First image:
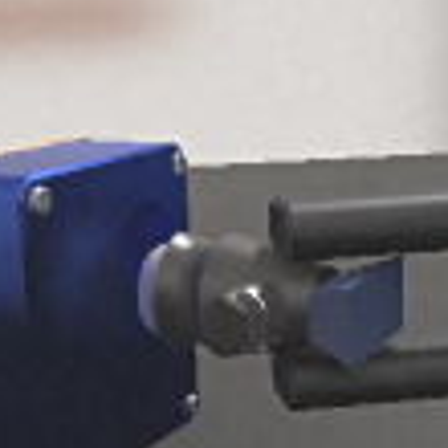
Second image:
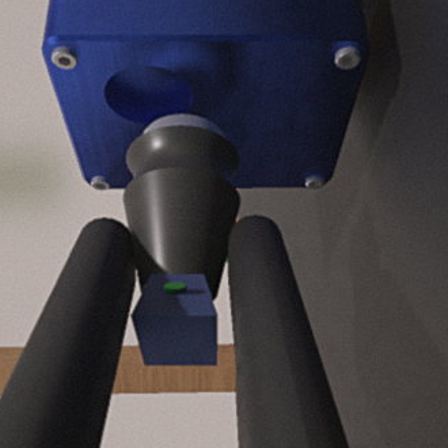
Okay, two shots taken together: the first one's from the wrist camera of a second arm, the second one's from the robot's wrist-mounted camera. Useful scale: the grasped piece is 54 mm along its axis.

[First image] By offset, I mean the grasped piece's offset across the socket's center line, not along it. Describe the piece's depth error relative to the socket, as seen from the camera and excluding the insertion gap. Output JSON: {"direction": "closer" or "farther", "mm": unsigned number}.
{"direction": "closer", "mm": 4.5}
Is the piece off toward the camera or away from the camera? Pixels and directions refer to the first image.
toward the camera
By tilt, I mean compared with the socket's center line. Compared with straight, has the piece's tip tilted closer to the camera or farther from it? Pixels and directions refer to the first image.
Closer to the camera.
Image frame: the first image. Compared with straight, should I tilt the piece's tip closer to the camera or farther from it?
Farther from the camera.
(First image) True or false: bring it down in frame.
False
